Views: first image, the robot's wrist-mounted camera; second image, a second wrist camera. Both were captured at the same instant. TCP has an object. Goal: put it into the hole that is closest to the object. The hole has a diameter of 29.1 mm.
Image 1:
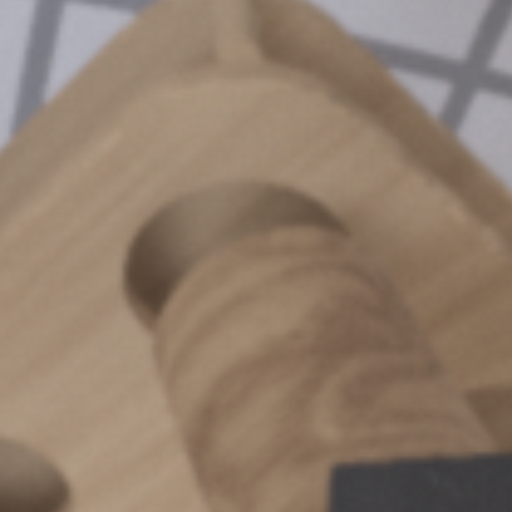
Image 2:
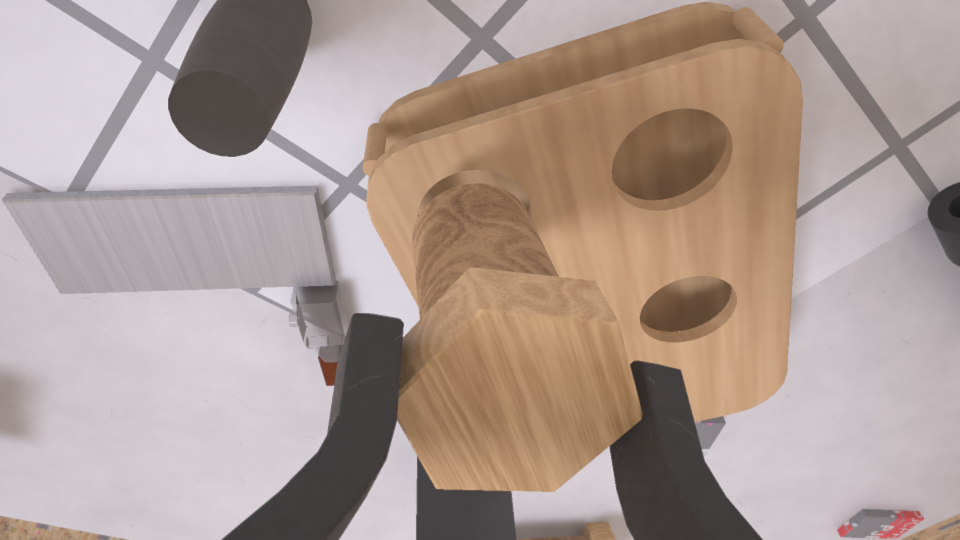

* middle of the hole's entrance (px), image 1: [240, 277]
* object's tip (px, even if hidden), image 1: [270, 320]
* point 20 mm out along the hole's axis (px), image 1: [251, 390]
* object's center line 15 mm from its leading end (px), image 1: [312, 407]
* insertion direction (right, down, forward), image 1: [-0.15, -0.75, 0.64]
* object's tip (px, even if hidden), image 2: [472, 236]
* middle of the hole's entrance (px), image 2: [474, 218]
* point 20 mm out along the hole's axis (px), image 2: [479, 271]
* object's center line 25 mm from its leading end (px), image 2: [488, 293]
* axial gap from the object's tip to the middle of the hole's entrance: 11.7 mm
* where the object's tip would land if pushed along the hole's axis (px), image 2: [469, 206]
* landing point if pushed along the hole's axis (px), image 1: [263, 257]
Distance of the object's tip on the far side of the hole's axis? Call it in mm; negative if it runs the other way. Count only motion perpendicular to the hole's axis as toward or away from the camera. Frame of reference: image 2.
-3.9
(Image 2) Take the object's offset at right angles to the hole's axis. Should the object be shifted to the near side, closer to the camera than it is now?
No
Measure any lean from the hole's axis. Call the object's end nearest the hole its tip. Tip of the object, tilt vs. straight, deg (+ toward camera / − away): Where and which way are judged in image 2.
-12°
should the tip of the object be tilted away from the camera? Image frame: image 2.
no
